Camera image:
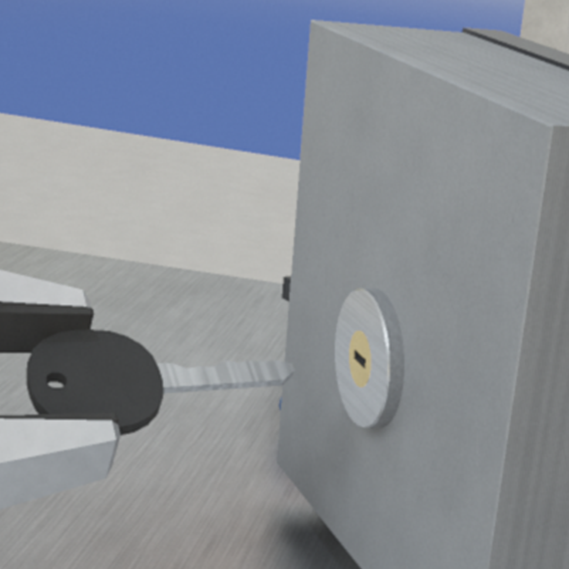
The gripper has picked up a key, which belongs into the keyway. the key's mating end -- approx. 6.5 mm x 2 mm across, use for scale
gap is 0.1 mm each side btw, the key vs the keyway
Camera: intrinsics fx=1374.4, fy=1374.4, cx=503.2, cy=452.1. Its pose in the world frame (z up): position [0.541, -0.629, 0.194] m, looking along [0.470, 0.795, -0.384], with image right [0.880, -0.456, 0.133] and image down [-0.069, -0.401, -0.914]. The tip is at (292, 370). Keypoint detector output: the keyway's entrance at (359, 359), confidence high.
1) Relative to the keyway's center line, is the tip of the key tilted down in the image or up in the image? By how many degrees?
Up, 1 deg
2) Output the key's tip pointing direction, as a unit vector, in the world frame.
[1.00, 0.02, 0.01]
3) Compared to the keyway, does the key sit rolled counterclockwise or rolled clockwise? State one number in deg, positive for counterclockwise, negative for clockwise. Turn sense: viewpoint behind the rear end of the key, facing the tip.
-28
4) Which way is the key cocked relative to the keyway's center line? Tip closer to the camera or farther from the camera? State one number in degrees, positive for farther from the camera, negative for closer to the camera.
1
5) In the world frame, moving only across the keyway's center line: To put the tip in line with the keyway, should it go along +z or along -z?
+z
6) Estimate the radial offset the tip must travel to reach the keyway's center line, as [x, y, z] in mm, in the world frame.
[0.0, 0.0, 1.9]
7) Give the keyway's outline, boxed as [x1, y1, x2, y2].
[353, 348, 366, 369]
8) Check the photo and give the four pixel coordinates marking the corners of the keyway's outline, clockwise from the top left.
(354, 348), (366, 359), (365, 369), (353, 358)
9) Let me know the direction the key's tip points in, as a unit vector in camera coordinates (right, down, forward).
[0.87, -0.09, 0.48]
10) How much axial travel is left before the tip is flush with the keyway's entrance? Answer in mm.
15.4 mm
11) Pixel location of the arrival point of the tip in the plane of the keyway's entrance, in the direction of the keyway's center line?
(359, 367)
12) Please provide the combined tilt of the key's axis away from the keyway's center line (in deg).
1 deg
